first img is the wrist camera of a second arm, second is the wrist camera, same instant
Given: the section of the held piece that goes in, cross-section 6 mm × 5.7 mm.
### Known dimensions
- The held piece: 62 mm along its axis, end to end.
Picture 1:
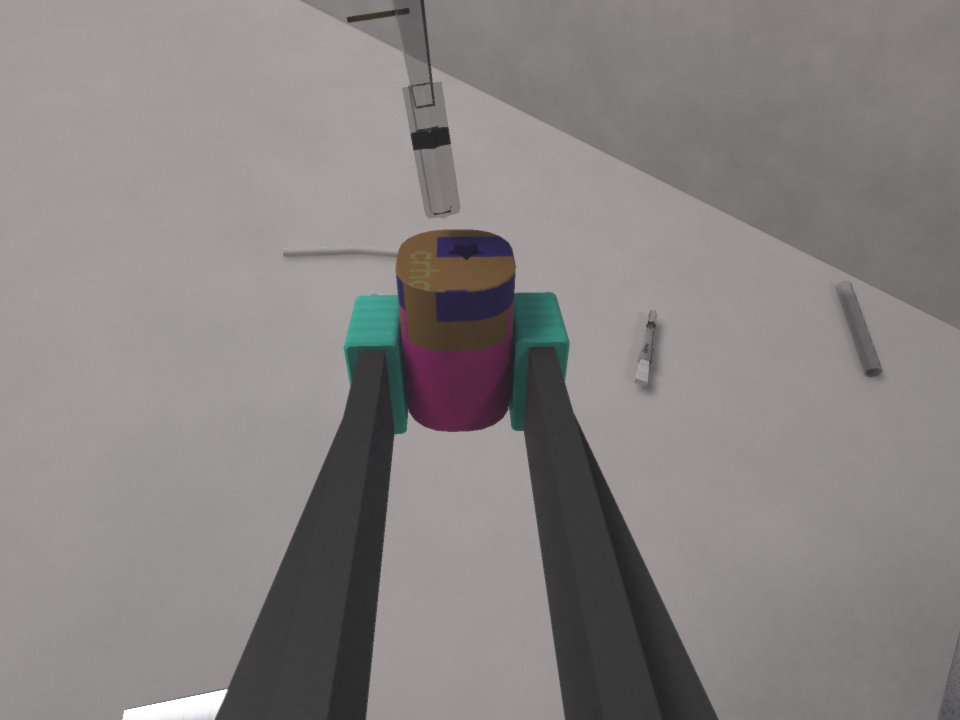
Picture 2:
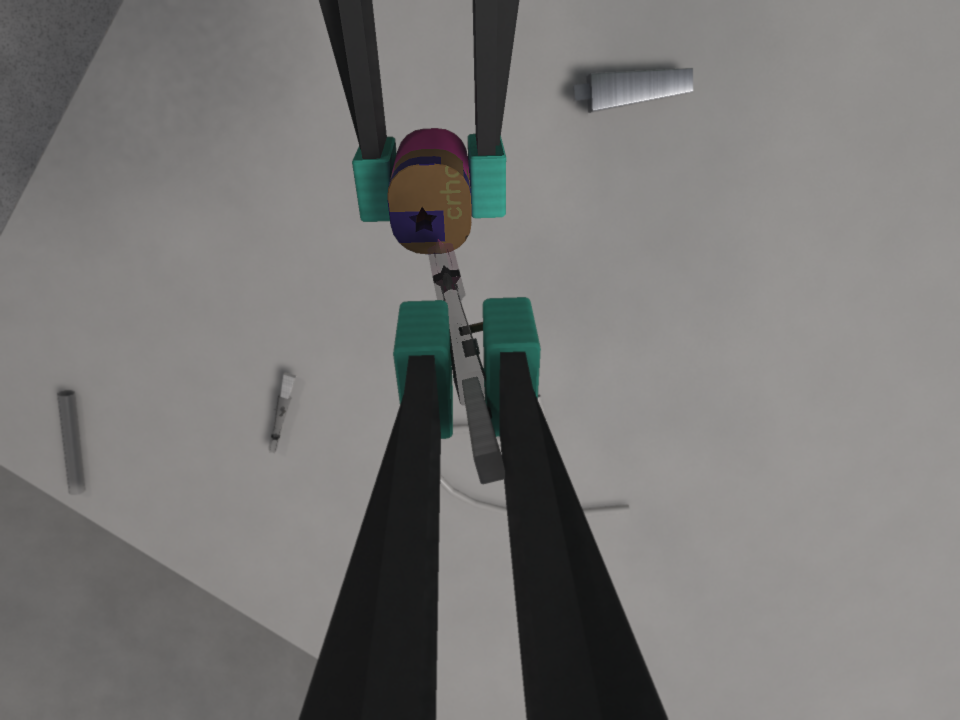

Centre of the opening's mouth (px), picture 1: [466, 250]
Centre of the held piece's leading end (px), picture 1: [442, 214]
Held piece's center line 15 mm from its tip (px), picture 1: [426, 118]
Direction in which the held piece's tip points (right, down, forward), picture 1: [0.13, 0.86, 0.48]
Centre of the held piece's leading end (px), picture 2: [440, 248]
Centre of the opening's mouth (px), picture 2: [423, 220]
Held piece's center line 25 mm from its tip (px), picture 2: [456, 317]
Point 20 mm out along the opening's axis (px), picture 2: [419, 260]
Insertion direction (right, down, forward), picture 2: [-0.04, -0.60, 0.80]
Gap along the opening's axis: 4.1 mm
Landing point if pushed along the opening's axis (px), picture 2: [440, 240]
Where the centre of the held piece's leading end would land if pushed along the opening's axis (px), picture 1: [443, 237]
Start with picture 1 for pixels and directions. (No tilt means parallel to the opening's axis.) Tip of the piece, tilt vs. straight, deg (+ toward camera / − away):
8°
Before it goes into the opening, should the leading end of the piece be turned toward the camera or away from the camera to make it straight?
away
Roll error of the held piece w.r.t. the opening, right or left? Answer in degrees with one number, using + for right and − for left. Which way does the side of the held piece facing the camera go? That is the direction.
+9
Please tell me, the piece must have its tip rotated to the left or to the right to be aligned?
To the left.
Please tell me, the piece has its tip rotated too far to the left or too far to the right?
Too far to the right.
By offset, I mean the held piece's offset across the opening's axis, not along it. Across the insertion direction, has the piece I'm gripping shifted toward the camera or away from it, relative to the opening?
It has shifted away from the camera.
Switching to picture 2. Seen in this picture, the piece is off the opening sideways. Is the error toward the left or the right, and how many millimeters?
Toward the right, 4.3 mm
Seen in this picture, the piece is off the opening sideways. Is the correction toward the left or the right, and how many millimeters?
Toward the left, 4.3 mm
